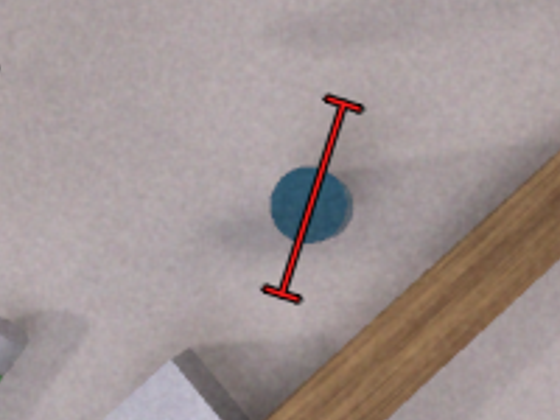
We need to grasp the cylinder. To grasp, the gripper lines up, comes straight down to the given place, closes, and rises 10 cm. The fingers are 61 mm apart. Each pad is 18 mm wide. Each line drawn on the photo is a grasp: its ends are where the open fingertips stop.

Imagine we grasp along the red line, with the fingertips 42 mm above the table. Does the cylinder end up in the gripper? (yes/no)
yes
